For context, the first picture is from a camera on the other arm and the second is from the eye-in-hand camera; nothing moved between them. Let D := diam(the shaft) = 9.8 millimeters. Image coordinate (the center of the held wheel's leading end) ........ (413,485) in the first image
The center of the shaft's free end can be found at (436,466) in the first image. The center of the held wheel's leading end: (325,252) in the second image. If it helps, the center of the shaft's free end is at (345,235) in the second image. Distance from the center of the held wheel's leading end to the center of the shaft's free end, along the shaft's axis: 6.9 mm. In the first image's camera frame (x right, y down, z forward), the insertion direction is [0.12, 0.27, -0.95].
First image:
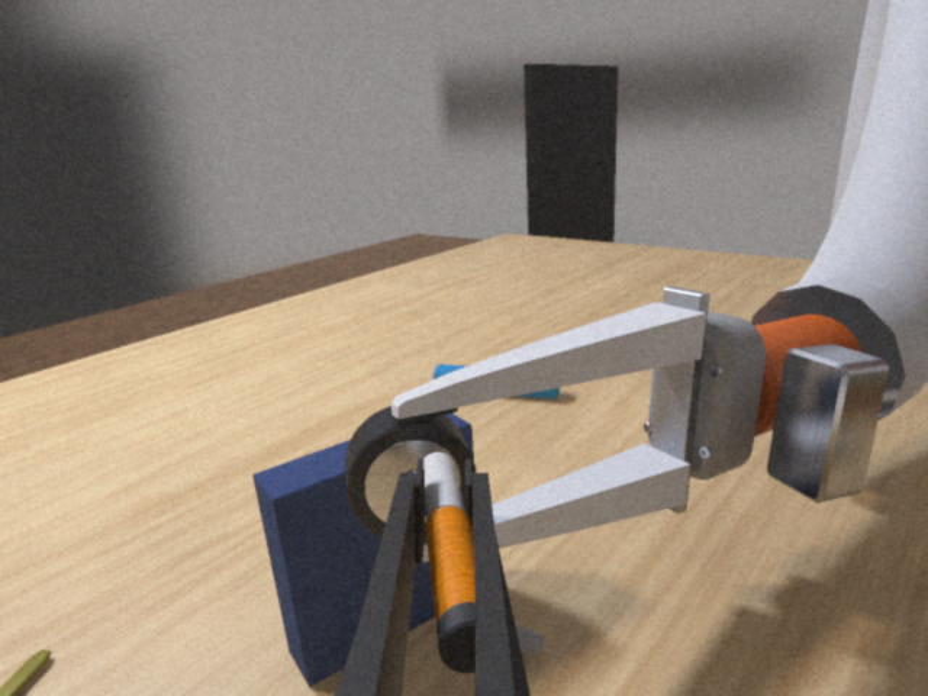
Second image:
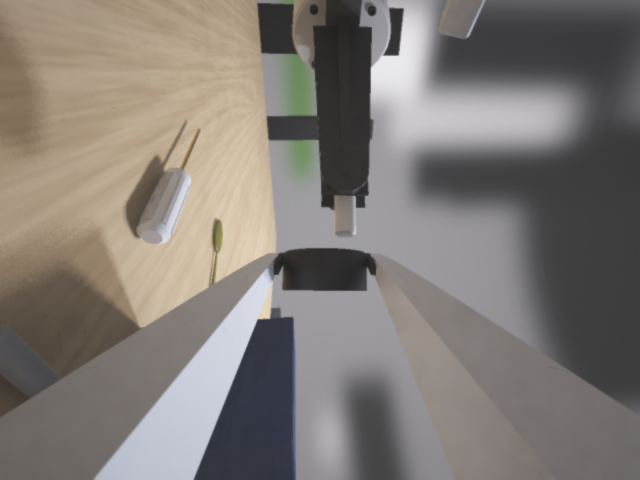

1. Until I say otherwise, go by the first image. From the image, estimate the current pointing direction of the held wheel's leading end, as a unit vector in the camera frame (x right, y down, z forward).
[0.21, 0.27, -0.94]
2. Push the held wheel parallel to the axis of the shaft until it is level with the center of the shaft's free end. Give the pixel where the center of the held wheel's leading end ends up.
(414,496)
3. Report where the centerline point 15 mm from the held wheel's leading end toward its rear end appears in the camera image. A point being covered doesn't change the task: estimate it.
(407,463)
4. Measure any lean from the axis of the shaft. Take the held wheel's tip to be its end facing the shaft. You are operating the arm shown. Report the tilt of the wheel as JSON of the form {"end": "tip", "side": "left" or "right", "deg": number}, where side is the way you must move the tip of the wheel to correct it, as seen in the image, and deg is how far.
{"end": "tip", "side": "left", "deg": 5}
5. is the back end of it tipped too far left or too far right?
left
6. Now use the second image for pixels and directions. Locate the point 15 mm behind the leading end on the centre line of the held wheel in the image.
(324,284)
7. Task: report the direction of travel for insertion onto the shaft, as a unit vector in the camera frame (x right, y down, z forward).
[0.00, -0.97, 0.25]
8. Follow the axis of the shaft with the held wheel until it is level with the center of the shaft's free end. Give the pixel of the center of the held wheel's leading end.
(325,238)
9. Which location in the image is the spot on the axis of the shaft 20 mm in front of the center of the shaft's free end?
(345,279)
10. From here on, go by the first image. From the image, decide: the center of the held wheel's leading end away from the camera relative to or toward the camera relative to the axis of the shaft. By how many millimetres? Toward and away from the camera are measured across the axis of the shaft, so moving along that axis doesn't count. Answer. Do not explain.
away, 8.5 mm
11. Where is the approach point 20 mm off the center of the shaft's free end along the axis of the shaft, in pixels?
(431,437)
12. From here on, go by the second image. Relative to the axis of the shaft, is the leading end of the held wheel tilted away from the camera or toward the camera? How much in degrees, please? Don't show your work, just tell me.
toward, 5°
